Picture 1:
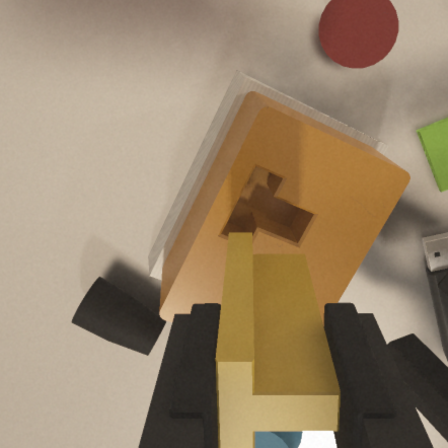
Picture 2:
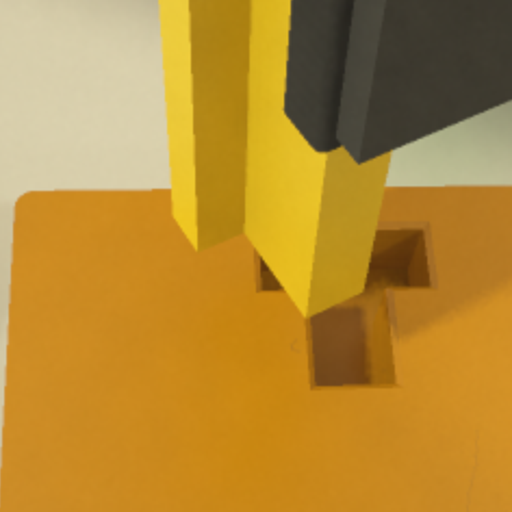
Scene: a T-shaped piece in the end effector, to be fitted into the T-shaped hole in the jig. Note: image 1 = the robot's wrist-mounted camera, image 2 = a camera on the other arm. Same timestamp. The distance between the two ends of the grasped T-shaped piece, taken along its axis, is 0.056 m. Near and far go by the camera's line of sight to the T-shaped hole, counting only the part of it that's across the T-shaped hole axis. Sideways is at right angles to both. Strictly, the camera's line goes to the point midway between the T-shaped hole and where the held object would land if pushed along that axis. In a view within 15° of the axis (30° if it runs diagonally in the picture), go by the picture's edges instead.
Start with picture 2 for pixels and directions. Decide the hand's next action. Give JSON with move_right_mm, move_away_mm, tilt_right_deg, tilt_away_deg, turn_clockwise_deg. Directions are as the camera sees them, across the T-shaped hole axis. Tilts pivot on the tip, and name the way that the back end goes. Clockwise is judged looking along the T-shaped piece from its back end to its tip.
{"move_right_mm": 9.2, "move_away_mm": 2.3, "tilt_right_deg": 3, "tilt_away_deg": -8, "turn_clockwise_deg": 27}
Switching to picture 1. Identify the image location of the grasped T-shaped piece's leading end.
x=267, y=266
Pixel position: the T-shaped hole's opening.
x=273, y=216
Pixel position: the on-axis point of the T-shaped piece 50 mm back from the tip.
x=276, y=389
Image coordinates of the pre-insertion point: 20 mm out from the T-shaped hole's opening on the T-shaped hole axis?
x=286, y=245
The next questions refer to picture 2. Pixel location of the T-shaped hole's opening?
x=349, y=302
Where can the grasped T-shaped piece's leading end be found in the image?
x=288, y=245
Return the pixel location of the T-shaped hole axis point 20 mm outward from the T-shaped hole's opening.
x=371, y=227
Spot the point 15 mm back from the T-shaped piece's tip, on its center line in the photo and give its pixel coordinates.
x=296, y=160
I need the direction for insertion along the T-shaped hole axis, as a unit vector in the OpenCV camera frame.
[-0.07, 0.39, 0.92]
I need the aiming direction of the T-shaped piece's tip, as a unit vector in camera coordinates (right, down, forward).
[-0.05, 0.52, 0.85]
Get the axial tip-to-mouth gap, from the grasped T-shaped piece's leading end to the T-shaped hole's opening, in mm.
16 mm
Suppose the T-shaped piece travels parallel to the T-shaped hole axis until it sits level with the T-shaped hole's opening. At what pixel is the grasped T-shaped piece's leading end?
x=280, y=302
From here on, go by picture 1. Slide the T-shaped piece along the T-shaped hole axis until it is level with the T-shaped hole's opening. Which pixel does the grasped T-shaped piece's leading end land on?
x=258, y=241
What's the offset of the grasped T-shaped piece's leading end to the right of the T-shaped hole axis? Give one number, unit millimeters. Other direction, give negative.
-7
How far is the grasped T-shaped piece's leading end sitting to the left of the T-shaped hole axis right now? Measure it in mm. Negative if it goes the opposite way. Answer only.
7
